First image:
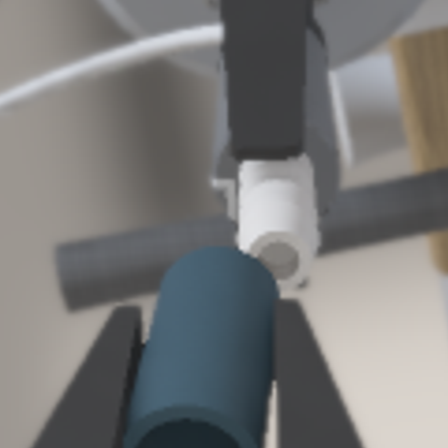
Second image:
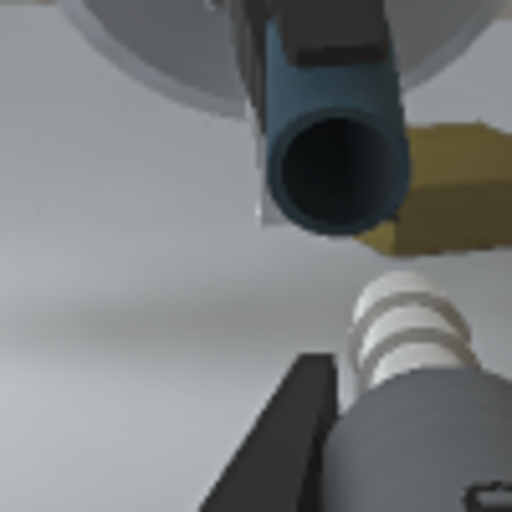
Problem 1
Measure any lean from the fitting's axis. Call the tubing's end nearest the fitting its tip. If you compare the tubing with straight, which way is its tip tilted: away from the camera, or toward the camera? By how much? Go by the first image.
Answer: Toward the camera, 2.6 degrees

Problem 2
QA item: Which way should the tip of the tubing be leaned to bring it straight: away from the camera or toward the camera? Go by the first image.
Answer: The tip should be leaned 2.6° away from the camera.

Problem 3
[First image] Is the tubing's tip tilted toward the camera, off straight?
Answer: Yes.

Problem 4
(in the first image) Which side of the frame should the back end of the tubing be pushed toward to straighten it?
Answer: Right

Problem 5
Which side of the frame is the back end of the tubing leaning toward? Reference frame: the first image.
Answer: Left

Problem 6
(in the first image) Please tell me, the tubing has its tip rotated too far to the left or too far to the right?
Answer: Too far to the right.

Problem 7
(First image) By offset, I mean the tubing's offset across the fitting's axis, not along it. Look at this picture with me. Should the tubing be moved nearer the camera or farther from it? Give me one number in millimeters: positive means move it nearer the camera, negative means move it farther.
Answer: -3.2 mm

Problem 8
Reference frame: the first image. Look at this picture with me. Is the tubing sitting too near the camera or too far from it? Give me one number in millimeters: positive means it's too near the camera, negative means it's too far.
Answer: +3.2 mm

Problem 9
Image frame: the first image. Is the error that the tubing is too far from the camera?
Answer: No

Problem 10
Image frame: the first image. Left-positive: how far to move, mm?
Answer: -6.6 mm

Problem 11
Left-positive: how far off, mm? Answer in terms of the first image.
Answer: 6.6 mm
